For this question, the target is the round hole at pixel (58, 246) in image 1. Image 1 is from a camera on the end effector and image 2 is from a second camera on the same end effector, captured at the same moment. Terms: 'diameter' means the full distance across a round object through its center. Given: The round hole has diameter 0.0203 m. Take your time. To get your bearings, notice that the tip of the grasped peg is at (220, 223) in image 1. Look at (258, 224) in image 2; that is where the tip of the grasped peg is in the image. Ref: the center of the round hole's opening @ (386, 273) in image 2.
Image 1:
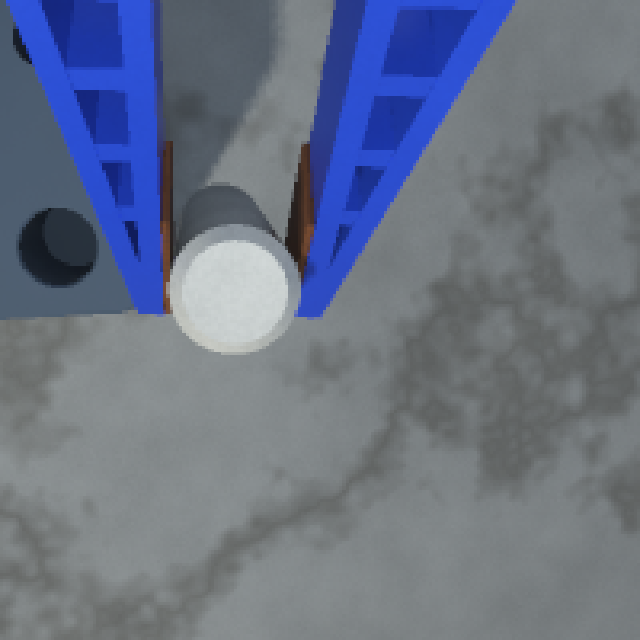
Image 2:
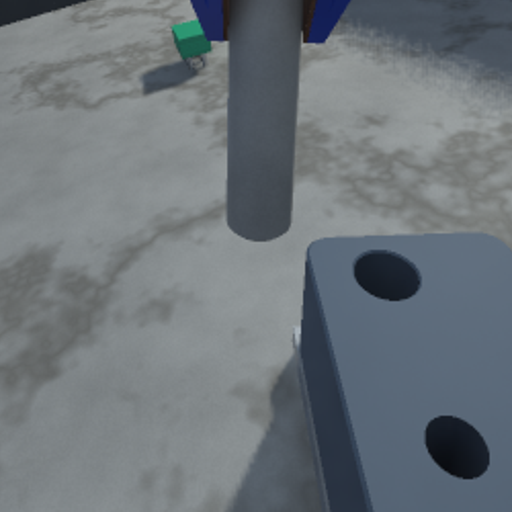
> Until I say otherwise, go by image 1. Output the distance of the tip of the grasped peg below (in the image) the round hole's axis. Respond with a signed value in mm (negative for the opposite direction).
-8.6

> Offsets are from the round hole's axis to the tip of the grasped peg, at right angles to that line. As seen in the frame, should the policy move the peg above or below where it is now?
Below

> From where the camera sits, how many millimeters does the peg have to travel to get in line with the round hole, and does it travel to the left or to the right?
41.4 mm, to the left

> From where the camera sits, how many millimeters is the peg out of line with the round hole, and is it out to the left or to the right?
41.4 mm, to the right
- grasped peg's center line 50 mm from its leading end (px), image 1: (227, 256)
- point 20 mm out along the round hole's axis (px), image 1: (45, 257)
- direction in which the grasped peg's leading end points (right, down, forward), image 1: [0.00, -0.18, 0.98]
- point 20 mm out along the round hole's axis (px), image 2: (393, 221)
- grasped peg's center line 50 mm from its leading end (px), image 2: (264, 62)
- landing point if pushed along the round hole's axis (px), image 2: (256, 294)
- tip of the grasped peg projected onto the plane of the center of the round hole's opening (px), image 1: (218, 214)

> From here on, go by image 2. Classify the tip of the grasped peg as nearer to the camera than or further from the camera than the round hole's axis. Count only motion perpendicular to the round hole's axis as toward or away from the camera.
nearer

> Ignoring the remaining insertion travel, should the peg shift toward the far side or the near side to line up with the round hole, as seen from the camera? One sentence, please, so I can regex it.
It should shift toward the far side.
